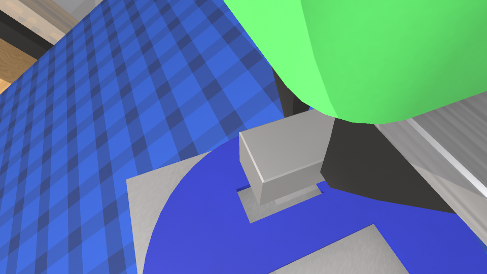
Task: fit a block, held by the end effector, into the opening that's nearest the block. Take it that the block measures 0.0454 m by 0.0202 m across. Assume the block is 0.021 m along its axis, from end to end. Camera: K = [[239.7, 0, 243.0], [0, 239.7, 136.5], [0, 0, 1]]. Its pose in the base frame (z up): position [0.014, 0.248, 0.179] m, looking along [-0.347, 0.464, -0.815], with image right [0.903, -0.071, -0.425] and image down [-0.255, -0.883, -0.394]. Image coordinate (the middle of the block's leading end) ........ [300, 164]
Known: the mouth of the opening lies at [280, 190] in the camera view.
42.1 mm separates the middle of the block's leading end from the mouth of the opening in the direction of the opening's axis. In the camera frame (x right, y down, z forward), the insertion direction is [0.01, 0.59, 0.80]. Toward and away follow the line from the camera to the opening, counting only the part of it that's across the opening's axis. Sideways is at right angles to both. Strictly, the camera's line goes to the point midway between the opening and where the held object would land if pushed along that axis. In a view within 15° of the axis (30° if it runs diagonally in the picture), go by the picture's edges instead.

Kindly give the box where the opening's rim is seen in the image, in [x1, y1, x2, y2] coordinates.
[236, 162, 325, 223]
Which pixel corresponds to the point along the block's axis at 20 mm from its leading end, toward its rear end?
[311, 136]
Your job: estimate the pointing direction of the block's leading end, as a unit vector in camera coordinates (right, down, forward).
[0.00, 0.57, 0.82]
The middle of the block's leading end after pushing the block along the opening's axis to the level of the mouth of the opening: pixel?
[286, 202]
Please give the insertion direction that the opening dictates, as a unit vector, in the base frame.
[-0.42, -0.15, -0.89]
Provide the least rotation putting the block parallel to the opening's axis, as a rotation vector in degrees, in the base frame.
[-1, 0, 1]
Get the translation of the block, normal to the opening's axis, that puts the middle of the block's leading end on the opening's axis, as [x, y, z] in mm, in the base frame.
[-2.5, 7.1, 0.0]
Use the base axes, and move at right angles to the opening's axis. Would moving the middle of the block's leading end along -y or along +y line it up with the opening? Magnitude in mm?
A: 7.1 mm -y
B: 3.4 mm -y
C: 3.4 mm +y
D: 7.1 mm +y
D
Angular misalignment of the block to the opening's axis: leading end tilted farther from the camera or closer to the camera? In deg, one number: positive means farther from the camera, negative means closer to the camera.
1
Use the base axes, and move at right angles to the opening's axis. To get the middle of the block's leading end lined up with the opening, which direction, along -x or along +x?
-x
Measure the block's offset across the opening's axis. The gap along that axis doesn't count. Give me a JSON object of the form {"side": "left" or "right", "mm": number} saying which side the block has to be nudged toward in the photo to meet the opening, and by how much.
{"side": "left", "mm": 5.1}
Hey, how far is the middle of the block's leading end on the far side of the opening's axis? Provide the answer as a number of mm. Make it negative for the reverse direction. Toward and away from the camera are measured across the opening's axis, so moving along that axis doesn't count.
-5.5
